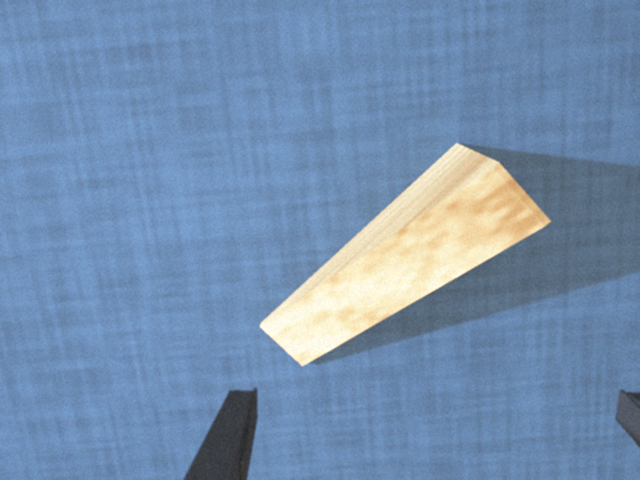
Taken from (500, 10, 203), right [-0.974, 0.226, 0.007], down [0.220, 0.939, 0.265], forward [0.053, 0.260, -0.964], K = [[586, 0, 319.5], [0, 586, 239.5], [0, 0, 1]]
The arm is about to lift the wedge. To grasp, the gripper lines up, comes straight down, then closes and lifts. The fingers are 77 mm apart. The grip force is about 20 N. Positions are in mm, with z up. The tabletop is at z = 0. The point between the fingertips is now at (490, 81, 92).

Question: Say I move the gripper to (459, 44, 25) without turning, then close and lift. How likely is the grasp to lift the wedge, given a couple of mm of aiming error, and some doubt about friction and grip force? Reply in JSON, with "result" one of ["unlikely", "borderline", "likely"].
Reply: {"result": "unlikely"}

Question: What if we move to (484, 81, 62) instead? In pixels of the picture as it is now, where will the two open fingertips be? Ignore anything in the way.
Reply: (290, 336) and (583, 338)

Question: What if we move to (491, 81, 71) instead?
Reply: (260, 358) and (569, 360)
